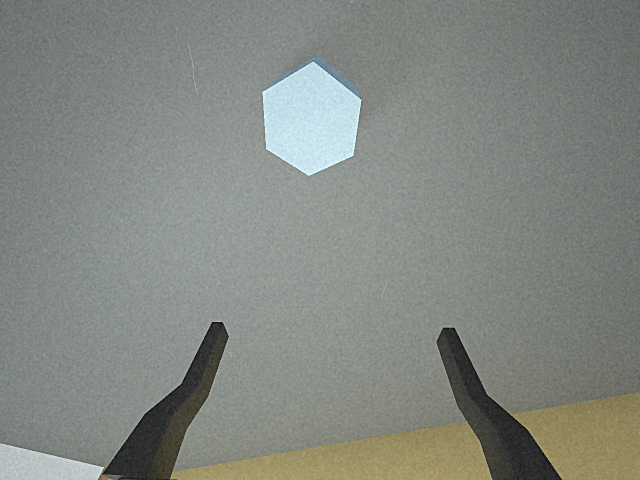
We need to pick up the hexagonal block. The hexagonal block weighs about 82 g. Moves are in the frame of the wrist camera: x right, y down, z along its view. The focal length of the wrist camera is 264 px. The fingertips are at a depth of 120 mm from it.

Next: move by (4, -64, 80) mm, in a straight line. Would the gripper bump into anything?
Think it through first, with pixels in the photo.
Path of the gripper's tip: (330, 332) to (332, 211)
Height above the table: 123 mm to 20 mm
Nothing is in the way.
Answer: No
